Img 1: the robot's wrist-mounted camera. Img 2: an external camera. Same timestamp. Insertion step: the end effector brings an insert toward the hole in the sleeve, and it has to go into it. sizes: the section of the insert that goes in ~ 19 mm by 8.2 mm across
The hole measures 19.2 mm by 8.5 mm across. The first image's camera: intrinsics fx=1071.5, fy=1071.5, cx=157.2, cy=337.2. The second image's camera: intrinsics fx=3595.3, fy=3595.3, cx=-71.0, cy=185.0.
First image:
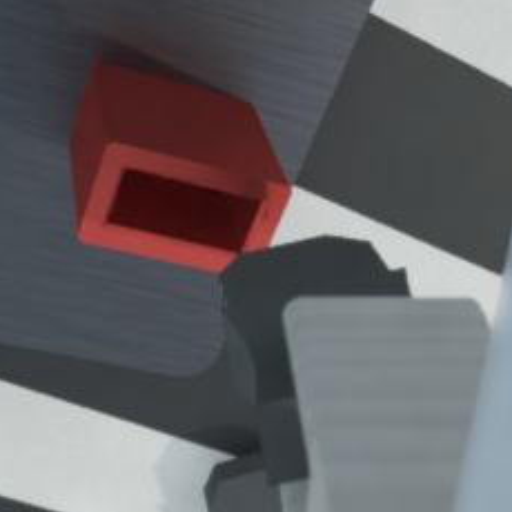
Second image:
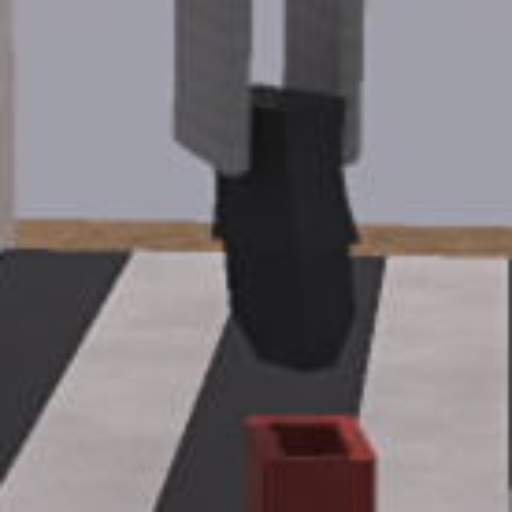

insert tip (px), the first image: [284, 260]
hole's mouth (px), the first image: [185, 214]
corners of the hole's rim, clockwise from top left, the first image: [125, 169], [263, 203], [240, 256], [106, 225]
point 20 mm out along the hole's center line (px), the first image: [207, 298]
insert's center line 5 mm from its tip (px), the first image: [293, 278]
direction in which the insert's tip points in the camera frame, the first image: [-0.12, -0.49, 0.86]
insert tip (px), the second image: [297, 363]
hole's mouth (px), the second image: [310, 437]
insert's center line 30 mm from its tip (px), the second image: [276, 151]
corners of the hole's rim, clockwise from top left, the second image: [272, 422], [333, 421], [350, 454], [286, 454]
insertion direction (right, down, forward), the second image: [0.01, 0.99, 0.16]
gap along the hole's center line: 7.6 mm
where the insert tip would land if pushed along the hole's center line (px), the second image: [296, 417]
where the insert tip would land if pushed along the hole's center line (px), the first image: [273, 231]
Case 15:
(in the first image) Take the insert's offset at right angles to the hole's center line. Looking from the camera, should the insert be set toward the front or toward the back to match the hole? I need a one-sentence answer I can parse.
It should be set toward the front.
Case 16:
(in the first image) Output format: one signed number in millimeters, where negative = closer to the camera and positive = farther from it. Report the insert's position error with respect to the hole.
7.0
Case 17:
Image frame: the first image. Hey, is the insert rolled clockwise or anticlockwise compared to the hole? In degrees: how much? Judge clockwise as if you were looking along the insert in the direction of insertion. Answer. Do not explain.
anticlockwise, 28 deg
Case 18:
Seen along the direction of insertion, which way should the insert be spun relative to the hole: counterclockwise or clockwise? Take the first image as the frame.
It should be spun clockwise.
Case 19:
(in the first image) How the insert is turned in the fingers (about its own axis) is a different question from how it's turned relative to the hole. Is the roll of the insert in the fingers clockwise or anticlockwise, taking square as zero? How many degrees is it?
anticlockwise, 10 deg
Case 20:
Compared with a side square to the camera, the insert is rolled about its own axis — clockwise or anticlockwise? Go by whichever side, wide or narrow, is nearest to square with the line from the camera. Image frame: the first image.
clockwise
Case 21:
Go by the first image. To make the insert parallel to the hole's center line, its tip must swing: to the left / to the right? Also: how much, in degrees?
right, 2 deg
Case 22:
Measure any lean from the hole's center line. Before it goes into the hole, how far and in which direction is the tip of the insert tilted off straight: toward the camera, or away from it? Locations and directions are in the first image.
6° away from the camera
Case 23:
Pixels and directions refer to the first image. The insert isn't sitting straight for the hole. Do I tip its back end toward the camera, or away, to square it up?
Away
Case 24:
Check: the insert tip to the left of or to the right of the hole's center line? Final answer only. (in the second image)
left
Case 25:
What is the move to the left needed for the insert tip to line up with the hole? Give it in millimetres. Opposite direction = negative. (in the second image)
-1.9
